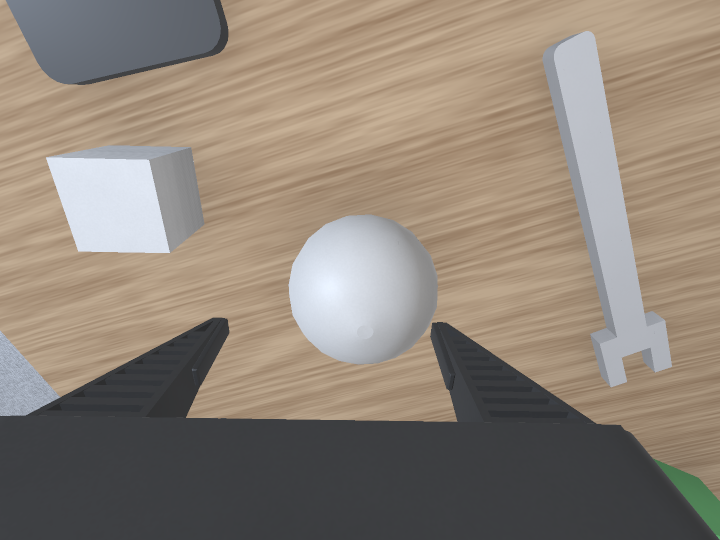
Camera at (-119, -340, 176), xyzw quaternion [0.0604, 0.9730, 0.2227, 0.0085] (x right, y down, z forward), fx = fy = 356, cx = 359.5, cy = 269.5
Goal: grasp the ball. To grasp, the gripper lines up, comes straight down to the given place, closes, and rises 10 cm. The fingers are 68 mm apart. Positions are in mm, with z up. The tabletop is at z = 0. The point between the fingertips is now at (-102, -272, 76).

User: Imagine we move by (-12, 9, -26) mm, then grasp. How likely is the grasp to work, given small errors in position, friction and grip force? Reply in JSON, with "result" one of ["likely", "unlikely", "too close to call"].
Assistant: {"result": "too close to call"}
